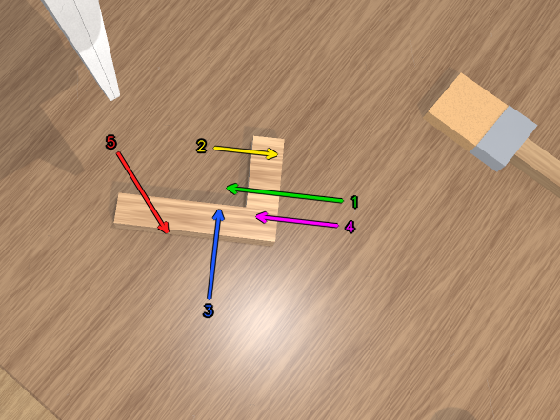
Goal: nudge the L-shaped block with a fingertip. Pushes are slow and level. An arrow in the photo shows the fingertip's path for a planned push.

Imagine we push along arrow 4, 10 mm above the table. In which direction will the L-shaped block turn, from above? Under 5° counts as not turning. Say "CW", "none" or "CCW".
none
